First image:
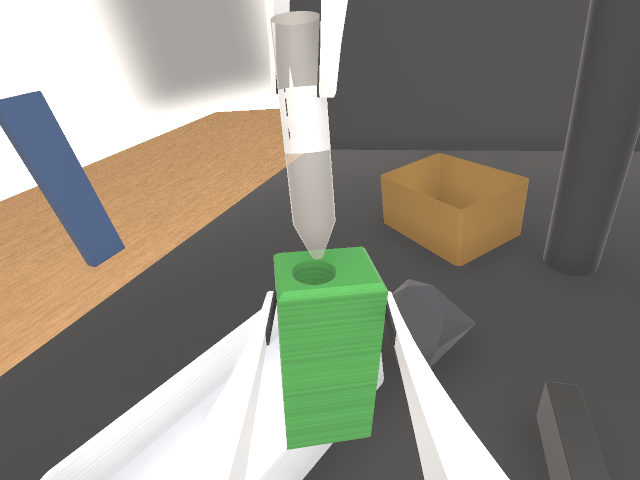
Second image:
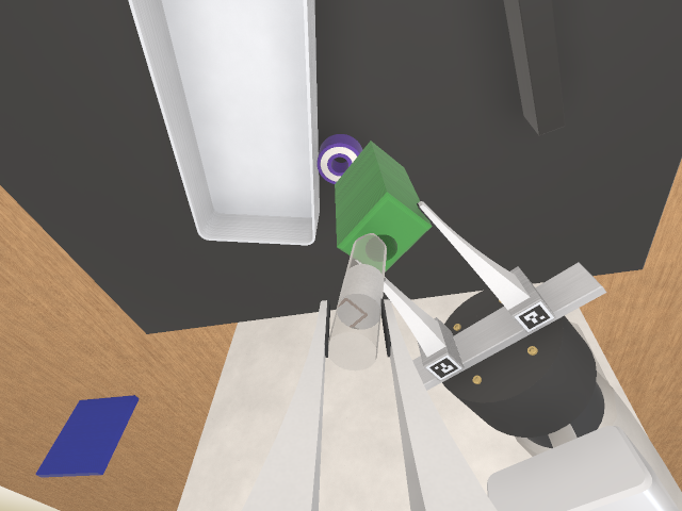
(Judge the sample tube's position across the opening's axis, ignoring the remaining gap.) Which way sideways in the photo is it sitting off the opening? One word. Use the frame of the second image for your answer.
left
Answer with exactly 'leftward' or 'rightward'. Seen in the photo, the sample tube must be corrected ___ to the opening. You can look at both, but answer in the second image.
rightward
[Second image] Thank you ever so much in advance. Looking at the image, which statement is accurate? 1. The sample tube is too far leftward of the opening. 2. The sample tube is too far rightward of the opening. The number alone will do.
1
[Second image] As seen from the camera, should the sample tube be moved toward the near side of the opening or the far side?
far
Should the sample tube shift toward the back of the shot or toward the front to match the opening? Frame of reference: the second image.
Toward the back
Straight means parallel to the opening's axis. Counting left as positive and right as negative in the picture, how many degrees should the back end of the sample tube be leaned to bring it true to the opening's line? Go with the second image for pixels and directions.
-9.0°
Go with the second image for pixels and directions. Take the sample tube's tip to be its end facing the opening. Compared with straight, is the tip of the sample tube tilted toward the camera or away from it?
The tip is tilted 5.7° away from the camera.
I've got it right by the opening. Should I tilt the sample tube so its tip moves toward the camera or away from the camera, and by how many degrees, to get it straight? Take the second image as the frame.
Tip toward the camera, 5.7°
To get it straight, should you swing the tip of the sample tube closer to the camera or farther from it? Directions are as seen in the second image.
closer
